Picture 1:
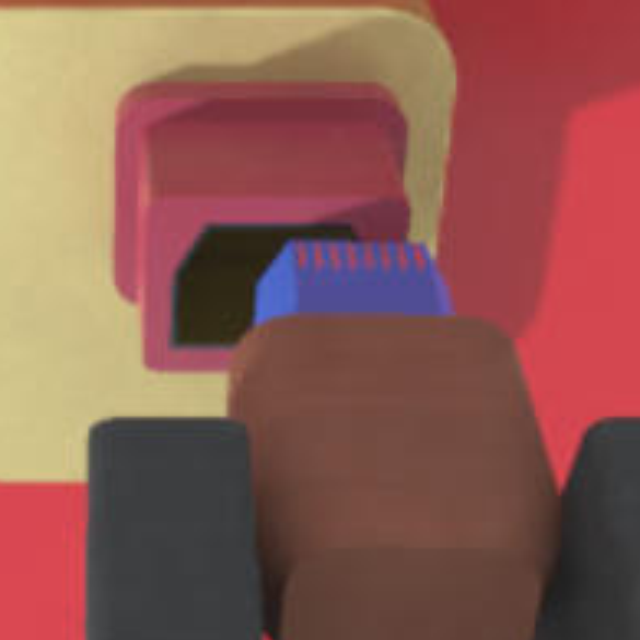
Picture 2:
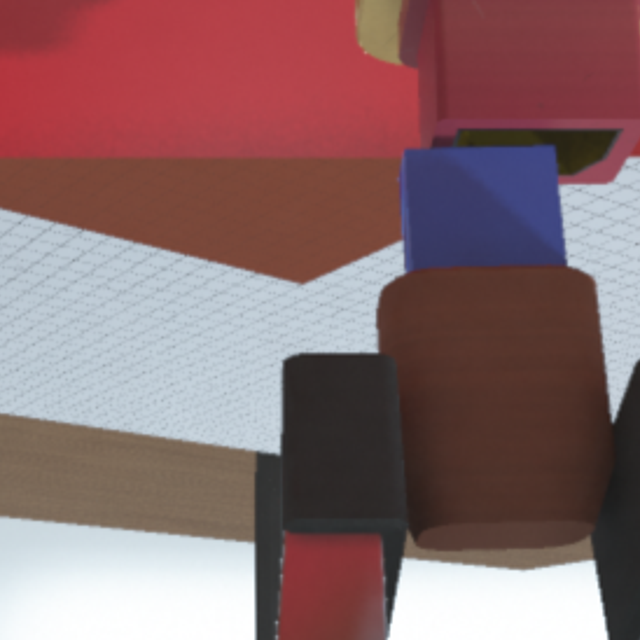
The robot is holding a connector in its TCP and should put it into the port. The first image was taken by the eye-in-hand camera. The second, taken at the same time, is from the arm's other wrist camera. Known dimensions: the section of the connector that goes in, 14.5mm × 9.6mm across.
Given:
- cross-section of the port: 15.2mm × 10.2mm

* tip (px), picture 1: (351, 294)
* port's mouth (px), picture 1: (273, 287)
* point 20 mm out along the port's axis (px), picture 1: (300, 421)
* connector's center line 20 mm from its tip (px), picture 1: (378, 448)
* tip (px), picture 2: (472, 169)
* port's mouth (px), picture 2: (529, 153)
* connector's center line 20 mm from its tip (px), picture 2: (488, 356)
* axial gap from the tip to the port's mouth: 2 mm
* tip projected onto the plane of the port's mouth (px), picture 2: (471, 154)
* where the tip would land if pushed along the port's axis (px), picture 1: (348, 284)
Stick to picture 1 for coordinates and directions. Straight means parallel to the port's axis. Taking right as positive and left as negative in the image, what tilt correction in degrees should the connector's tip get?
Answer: -3°
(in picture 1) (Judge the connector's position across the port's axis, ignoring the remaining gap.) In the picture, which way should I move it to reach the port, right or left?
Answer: left
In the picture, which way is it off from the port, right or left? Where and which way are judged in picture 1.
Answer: right
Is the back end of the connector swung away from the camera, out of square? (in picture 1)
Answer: Yes
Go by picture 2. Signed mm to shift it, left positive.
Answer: -6 mm
